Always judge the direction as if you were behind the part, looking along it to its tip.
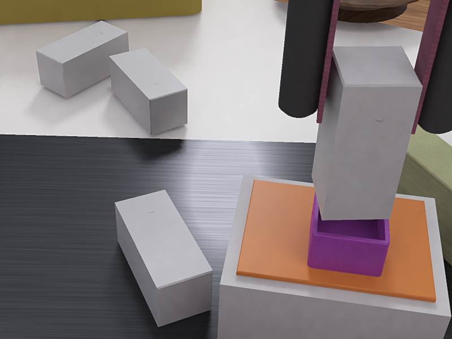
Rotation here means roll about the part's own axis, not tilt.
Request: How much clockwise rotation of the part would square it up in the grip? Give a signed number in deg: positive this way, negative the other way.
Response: +11.8
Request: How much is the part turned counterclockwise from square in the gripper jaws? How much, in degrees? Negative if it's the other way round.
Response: +11.8
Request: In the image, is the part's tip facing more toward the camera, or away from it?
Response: away
